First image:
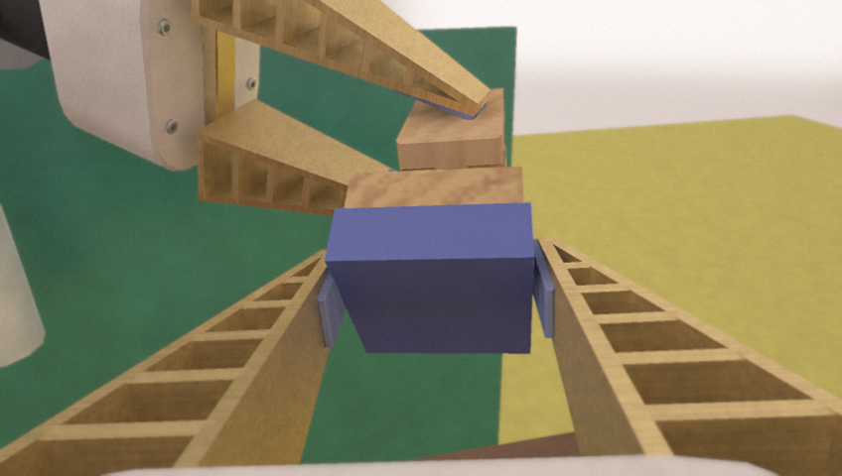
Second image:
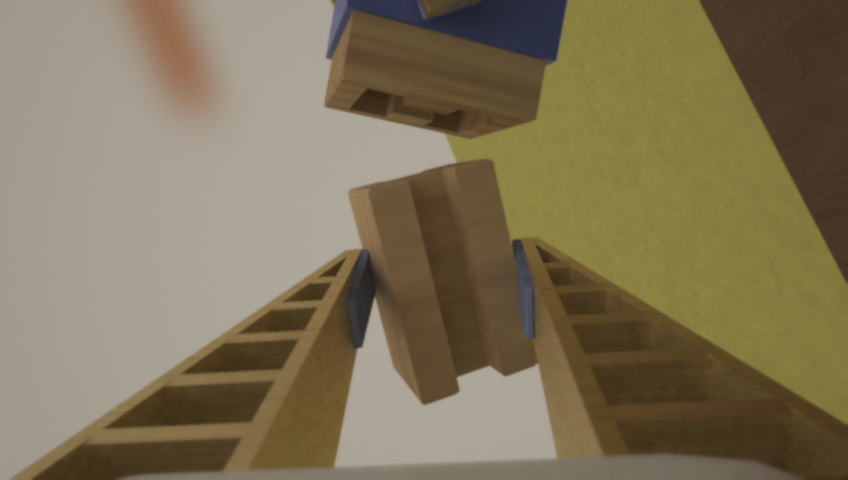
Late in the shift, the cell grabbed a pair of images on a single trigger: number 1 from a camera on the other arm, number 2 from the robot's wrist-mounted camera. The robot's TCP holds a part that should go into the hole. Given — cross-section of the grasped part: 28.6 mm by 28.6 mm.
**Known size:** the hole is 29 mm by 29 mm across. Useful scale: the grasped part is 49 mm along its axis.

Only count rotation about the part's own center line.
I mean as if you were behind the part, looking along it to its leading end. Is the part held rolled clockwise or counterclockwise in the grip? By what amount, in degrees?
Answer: 19.8° clockwise
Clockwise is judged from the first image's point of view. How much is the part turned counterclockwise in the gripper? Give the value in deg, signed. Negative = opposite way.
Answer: +19.8
